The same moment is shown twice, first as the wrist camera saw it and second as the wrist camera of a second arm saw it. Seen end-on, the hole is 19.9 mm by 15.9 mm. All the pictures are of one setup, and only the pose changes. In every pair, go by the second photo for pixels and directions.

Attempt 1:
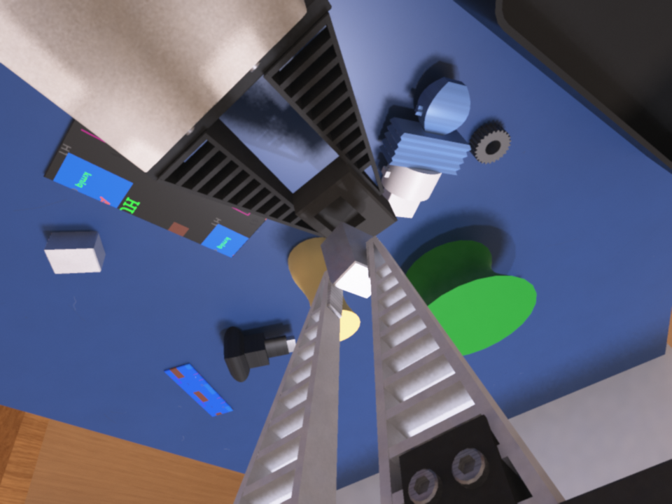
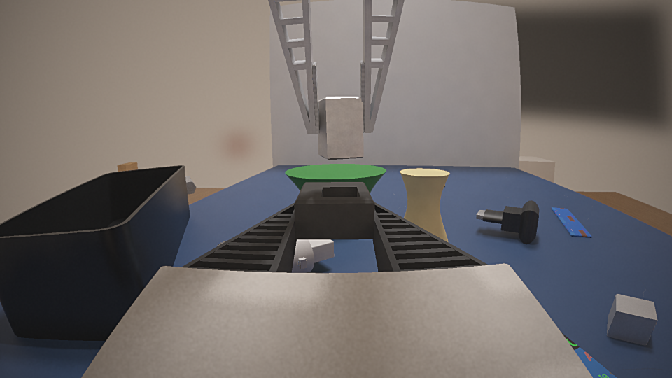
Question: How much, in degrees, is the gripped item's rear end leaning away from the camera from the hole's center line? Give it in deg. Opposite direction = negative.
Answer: 0
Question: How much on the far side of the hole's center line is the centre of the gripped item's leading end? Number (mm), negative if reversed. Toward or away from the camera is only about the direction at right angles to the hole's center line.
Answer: -0.1
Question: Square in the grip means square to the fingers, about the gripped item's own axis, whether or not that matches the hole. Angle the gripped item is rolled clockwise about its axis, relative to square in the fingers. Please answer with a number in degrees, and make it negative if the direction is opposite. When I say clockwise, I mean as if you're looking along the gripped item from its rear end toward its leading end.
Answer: -14
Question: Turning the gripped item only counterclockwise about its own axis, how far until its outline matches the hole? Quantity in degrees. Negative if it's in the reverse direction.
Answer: -13
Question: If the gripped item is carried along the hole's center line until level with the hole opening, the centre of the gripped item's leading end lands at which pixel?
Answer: x=340, y=191

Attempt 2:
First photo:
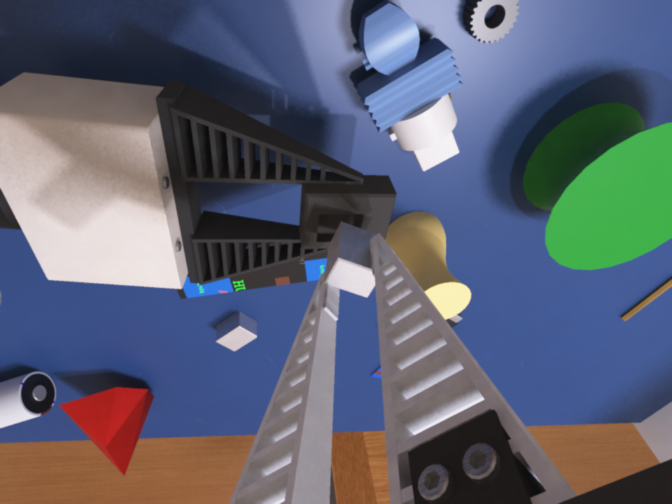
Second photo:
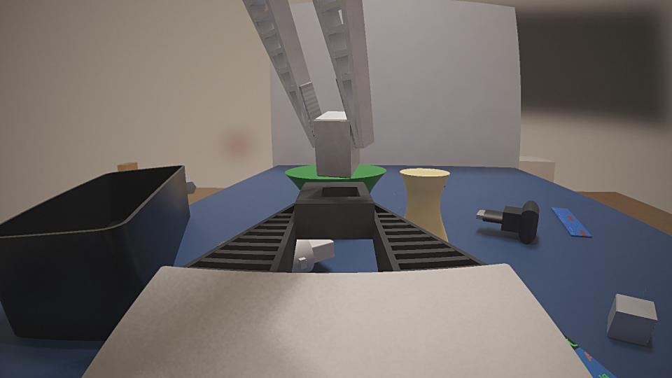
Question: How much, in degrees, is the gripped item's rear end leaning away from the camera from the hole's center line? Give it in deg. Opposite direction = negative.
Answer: -12
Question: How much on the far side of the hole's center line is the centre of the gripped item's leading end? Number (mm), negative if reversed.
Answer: 5.3
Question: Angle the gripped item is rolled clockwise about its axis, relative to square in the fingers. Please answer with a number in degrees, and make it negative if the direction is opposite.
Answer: -28
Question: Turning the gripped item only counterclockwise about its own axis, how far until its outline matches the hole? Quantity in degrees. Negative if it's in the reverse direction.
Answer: 16
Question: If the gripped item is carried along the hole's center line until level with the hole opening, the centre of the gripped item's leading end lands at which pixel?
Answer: x=339, y=189

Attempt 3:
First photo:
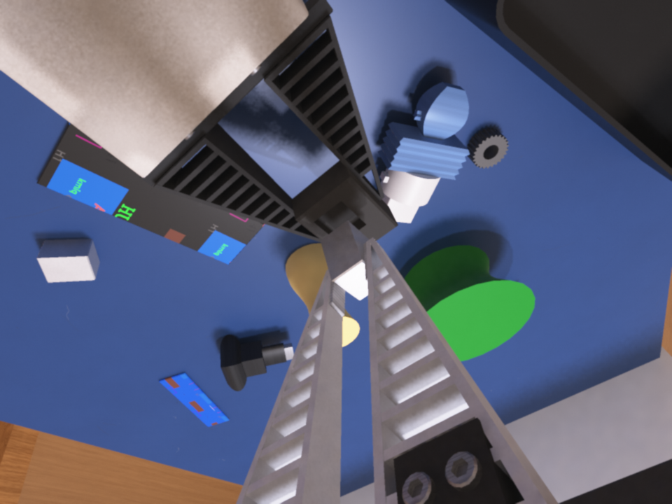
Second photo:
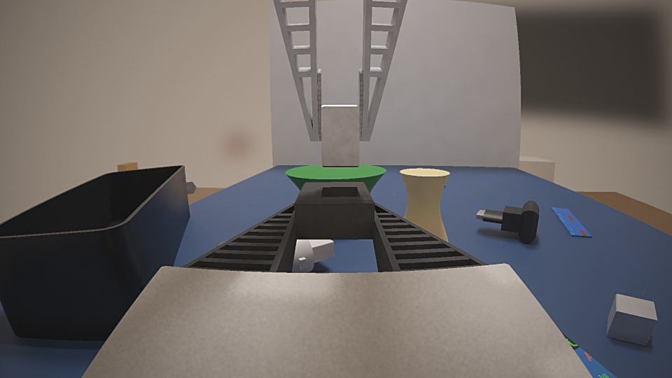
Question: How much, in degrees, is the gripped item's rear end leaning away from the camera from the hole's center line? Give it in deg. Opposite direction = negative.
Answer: 0
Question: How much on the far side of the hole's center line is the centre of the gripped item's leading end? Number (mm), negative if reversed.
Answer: 0.0
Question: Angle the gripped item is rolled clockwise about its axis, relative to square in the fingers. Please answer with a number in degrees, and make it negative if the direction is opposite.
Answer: 0
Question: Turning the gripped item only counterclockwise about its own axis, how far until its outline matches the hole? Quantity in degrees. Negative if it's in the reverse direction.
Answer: 0
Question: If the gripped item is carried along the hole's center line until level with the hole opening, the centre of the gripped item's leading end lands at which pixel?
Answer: x=340, y=191

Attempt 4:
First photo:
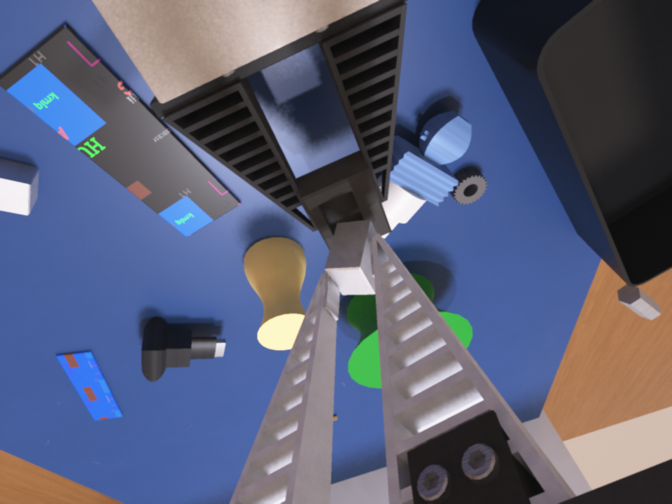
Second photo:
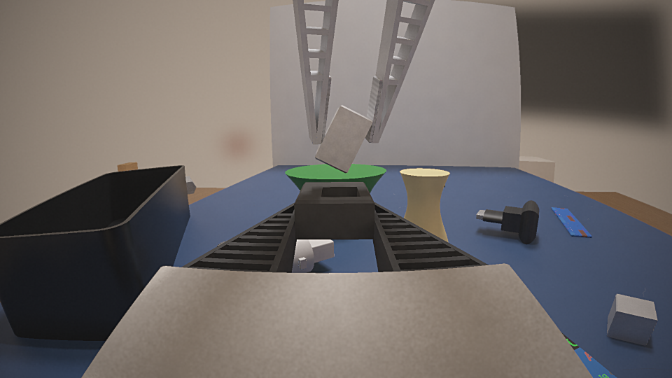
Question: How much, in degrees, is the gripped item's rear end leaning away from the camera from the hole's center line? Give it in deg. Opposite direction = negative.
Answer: 2
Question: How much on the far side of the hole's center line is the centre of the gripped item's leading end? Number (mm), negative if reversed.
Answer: 4.9
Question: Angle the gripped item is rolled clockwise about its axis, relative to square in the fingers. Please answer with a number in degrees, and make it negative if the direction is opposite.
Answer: 17
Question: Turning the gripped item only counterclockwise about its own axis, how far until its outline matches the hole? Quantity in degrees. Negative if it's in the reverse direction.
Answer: -2
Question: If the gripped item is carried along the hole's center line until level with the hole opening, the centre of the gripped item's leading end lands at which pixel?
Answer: x=330, y=189

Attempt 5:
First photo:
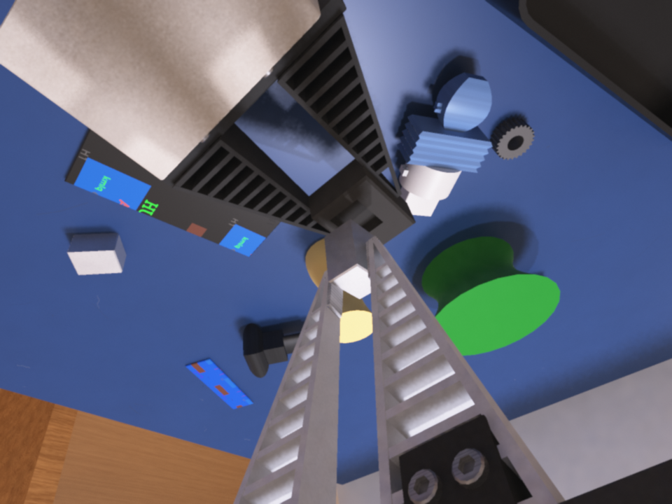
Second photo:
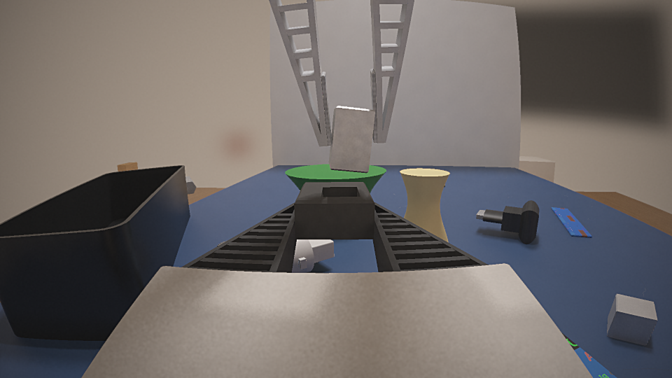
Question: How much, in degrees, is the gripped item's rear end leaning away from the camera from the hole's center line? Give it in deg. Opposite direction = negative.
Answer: 0
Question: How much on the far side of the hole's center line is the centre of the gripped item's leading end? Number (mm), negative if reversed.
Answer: -3.7
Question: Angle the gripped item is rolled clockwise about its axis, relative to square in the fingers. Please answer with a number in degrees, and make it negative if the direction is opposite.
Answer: -6
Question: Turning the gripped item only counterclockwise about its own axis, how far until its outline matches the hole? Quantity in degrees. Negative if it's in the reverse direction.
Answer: -3
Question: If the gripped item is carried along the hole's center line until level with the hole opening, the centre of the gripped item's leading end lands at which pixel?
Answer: x=347, y=193

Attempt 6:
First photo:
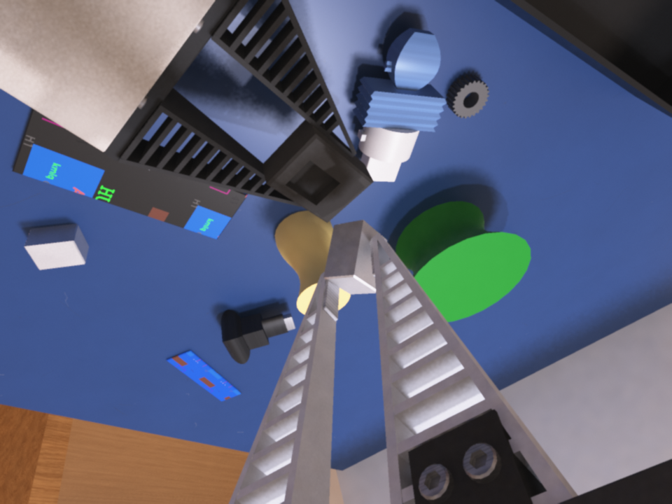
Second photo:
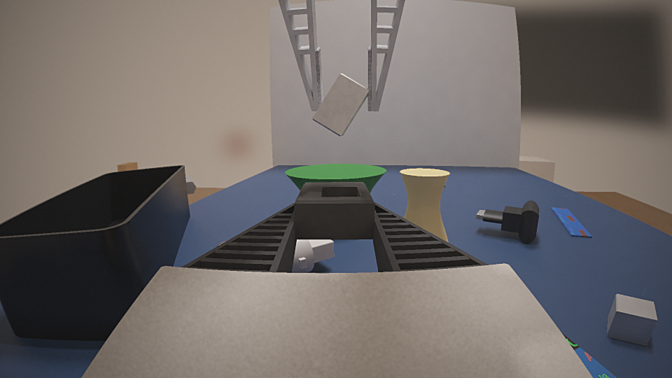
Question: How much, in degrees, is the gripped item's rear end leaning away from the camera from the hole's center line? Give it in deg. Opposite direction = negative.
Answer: -1
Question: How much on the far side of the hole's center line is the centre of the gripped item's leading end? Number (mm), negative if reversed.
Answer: 15.8
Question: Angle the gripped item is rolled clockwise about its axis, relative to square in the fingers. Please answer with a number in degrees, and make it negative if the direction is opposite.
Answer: -1
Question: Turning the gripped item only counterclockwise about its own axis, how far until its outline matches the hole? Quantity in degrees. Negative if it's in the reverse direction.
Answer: 5
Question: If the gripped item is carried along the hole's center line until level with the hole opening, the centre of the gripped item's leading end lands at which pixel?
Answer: x=328, y=184
